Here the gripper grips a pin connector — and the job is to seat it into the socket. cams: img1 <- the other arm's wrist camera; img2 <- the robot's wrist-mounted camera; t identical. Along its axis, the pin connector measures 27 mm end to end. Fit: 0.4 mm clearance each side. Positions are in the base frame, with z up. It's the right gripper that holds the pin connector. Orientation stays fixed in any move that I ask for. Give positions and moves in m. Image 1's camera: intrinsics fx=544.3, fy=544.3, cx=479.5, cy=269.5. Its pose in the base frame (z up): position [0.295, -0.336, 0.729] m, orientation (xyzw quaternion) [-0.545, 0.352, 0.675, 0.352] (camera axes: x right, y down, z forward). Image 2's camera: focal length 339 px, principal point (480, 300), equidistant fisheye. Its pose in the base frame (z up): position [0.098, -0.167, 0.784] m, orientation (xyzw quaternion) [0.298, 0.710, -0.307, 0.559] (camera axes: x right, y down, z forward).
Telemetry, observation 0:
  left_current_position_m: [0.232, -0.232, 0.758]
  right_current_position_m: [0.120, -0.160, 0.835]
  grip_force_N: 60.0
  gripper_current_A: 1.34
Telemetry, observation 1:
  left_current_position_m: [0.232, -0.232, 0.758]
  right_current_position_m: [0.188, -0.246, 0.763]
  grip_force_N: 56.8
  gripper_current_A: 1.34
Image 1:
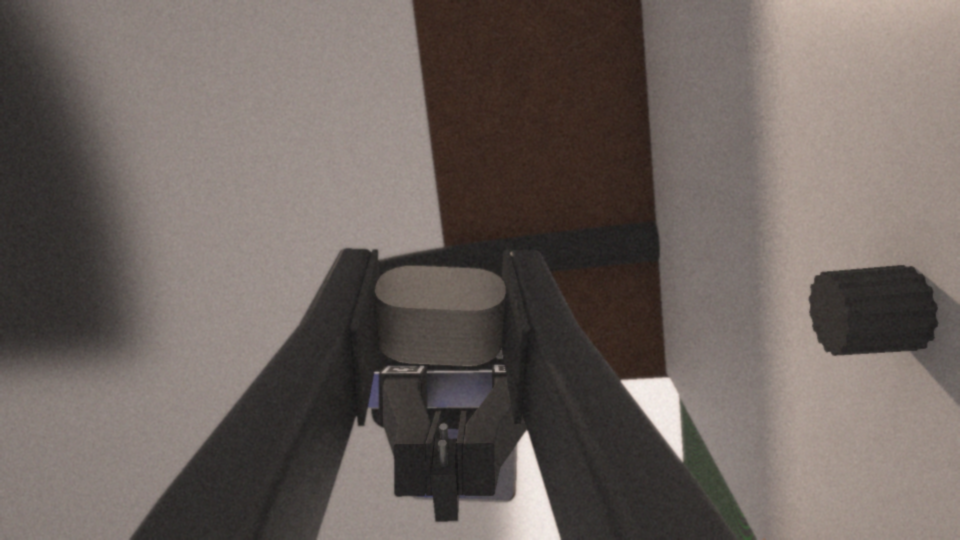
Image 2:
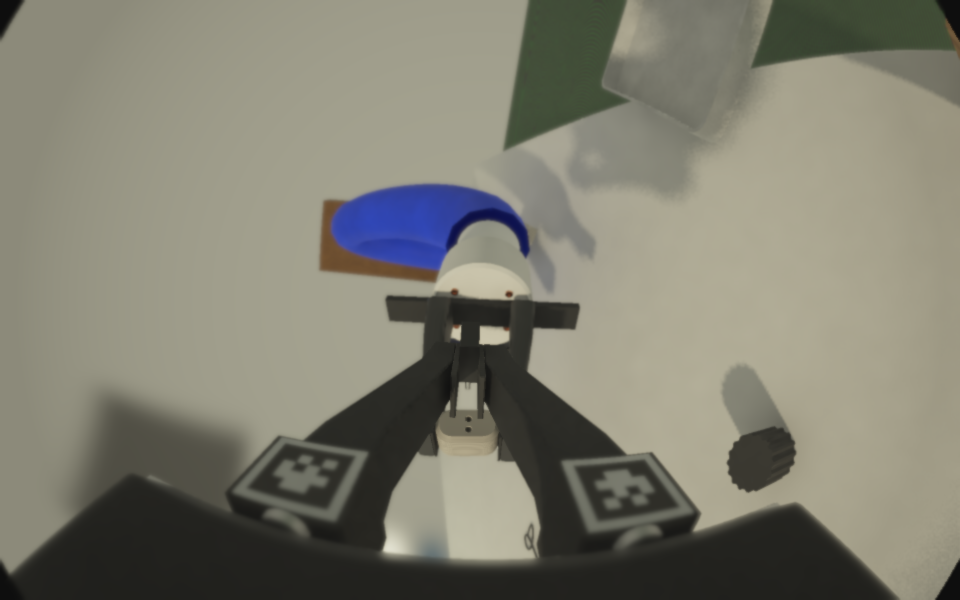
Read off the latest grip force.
56.8 N

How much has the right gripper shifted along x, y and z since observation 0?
[0.068, -0.086, -0.072]

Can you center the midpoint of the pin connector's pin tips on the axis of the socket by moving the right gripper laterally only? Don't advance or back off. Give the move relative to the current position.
[0.000, 0.004, 0.001]
